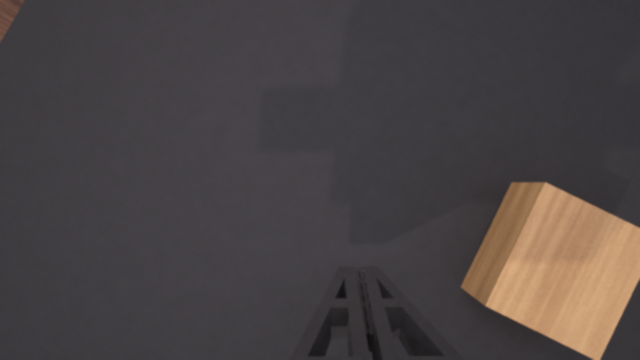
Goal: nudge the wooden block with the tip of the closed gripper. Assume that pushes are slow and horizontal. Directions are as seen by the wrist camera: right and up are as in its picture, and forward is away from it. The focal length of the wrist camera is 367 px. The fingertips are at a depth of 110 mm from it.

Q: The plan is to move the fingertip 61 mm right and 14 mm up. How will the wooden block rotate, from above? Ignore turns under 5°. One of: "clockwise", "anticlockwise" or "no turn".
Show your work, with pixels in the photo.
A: The push goes from [358, 274] to [561, 227].
In the photo, it goes mostly right.
The center of mass is at [551, 264]. Projected to the push's height, it's at [558, 266].
The push's line passes above the center of mass.
Pushing right, above the center of mass, turns it clockwise.
Answer: clockwise
